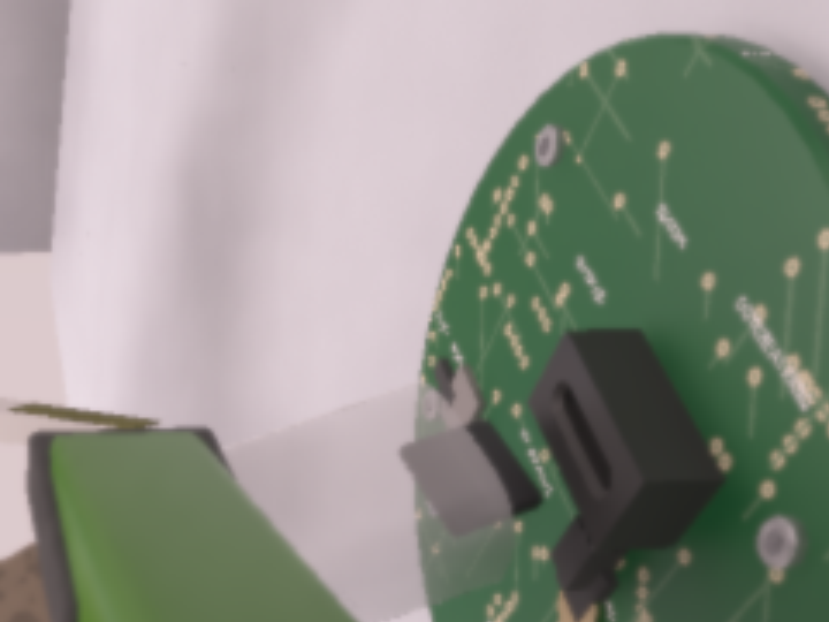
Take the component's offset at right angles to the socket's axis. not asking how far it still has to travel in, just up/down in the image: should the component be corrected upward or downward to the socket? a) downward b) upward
b

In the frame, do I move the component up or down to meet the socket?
up

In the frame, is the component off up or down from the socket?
down

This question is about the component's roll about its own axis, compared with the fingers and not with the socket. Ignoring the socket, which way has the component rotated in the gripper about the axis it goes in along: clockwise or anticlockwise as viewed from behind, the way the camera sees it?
clockwise

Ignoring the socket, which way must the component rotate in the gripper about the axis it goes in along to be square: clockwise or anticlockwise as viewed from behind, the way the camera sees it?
anticlockwise

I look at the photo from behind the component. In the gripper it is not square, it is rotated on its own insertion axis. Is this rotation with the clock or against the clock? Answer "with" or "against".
with

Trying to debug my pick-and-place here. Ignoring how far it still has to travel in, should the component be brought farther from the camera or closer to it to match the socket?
Closer

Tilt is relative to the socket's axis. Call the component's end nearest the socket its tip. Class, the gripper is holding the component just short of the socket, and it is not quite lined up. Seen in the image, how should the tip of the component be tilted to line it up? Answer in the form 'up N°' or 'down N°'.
down 17.1°

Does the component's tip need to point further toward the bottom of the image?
Yes

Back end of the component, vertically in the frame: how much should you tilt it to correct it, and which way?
17.1°, up
